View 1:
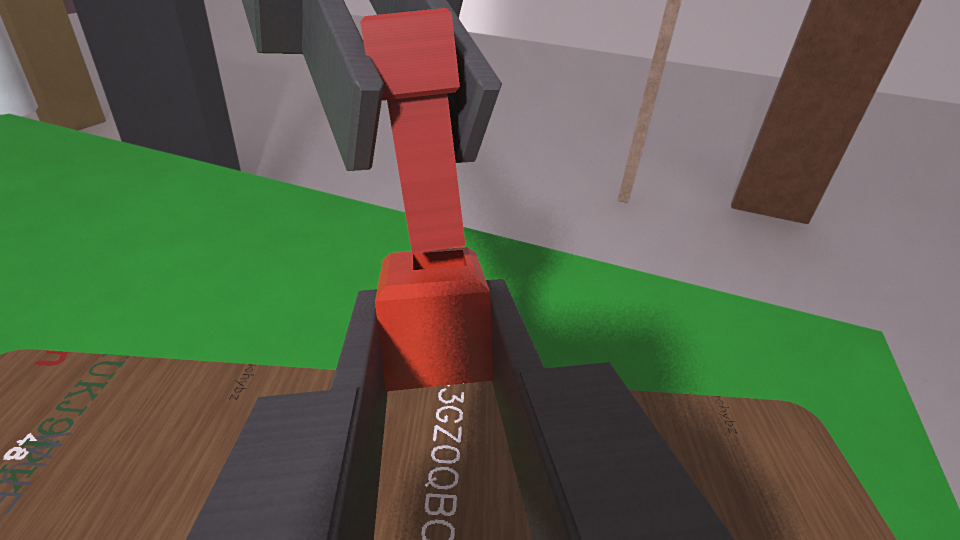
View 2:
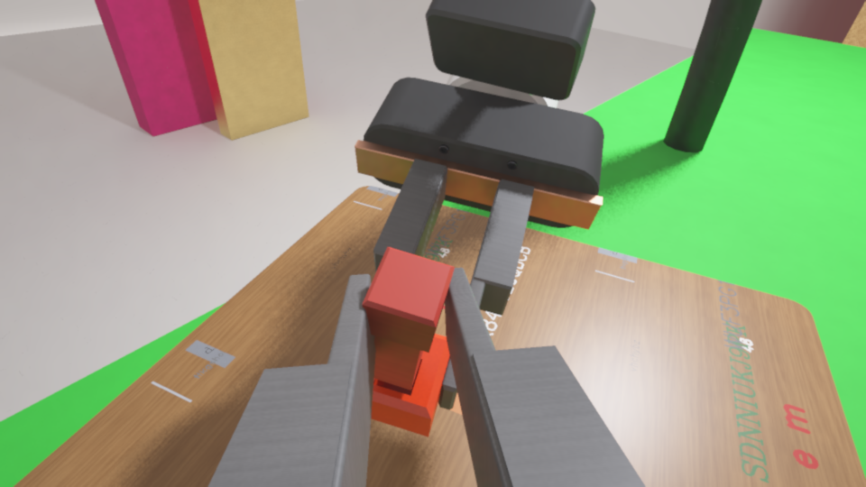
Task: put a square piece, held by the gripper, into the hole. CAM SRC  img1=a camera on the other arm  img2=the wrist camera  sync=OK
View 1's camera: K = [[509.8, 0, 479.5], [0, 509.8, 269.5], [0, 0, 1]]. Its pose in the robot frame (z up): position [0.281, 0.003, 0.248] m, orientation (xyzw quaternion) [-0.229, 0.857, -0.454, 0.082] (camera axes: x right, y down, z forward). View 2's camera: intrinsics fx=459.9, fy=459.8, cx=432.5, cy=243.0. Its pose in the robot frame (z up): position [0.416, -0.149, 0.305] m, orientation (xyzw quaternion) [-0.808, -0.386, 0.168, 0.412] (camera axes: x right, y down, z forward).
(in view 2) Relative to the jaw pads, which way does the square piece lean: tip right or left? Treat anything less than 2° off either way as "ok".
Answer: Left
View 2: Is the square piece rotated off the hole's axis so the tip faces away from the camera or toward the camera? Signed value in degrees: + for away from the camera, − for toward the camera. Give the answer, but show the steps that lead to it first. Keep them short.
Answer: If it were straight, the square piece would be seen about 21° from end-on
It's seen about 23° from end-on
Its back end leans 23 - 21 = 2° away from the camera, so its tip points toward the camera
So: -2
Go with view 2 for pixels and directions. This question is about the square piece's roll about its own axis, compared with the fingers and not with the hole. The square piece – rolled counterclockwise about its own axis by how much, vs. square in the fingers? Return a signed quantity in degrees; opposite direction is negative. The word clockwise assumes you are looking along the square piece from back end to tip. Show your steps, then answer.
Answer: Across its tip, its midline runs from [379, 359] to [416, 371]
Square in the fingers, that would run from [378, 366] to [417, 365]
So it's rolled about 21° clockwise
So: -21
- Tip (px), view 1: [437, 241]
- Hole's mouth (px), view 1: [439, 259]
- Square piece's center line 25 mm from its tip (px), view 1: [423, 141]
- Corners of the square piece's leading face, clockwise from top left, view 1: [411, 236], [460, 230], [465, 246], [411, 253]
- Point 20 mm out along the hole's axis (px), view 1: [433, 181]
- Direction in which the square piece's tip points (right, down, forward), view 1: [0.10, 0.92, 0.38]
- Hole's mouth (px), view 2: [398, 371]
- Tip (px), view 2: [398, 365]
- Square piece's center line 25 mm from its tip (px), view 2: [403, 331]
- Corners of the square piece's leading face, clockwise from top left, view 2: [386, 342], [422, 354], [411, 390], [372, 377]
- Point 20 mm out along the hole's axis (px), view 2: [397, 347]
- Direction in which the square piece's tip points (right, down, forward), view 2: [-0.12, 0.60, 0.79]
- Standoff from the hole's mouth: 4.9 mm
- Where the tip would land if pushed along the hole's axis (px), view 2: [398, 371]
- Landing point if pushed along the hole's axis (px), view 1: [438, 259]
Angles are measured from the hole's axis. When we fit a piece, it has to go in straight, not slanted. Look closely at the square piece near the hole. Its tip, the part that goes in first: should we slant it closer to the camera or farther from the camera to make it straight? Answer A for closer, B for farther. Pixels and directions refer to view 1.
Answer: A
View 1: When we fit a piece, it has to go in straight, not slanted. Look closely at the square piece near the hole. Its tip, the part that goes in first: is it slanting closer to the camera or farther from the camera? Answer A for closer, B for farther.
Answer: B
